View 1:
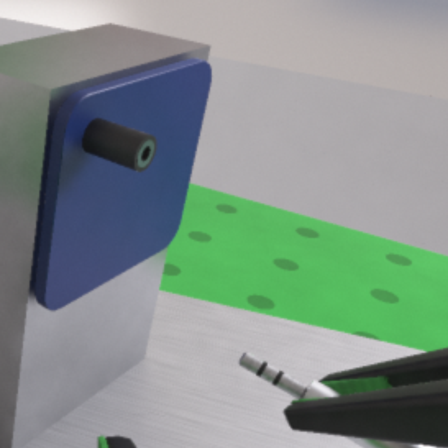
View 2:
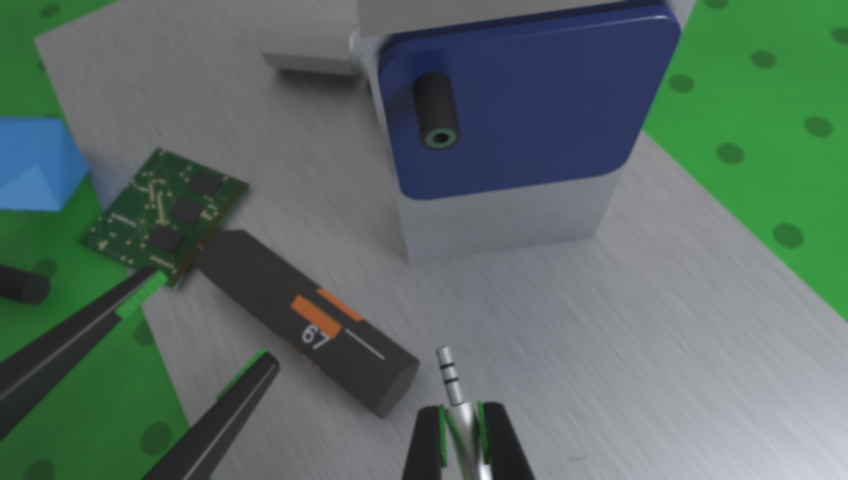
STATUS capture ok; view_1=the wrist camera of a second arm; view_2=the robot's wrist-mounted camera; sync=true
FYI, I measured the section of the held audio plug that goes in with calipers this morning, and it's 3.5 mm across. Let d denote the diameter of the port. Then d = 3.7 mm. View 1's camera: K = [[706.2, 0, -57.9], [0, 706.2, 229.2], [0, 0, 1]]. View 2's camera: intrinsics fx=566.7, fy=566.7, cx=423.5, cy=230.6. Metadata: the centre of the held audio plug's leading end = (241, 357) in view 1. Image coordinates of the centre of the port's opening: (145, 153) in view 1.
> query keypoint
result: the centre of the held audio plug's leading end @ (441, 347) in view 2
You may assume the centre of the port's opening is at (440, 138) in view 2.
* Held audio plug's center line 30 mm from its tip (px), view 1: (385, 439)
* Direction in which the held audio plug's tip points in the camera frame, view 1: [-0.75, -0.46, 0.47]
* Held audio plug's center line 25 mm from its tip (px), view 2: (471, 455)
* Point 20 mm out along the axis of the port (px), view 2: (454, 218)
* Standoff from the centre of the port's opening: 35 mm
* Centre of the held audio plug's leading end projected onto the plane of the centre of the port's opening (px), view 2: (424, 220)
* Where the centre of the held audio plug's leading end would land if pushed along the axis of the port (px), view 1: (108, 289)

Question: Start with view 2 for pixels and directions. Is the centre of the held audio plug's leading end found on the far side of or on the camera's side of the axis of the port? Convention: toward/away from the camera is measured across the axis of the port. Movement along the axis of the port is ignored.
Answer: Far side

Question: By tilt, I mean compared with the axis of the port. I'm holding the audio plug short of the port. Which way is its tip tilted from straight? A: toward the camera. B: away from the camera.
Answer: A

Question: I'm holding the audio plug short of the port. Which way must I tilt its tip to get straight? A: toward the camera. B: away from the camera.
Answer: B

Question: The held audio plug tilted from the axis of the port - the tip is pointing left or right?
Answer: Left

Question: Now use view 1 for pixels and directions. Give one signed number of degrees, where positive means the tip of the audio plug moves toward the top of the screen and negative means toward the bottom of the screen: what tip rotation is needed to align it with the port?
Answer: -4
